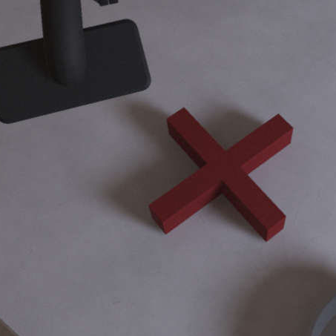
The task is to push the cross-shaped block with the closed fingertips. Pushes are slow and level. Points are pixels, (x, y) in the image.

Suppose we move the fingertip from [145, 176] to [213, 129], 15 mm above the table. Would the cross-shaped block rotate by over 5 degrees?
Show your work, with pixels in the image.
In the image, it goes mostly right.
The center of mass is at [223, 172].
The push's line passes above the center of mass.
Pushing right, above the center of mass, turns it clockwise.
Answer: Yes.
